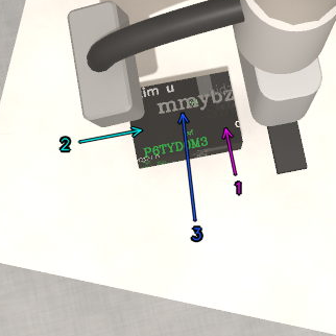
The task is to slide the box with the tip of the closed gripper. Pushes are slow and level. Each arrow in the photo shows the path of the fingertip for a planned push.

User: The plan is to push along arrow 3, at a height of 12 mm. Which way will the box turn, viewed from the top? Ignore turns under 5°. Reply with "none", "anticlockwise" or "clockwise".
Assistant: none
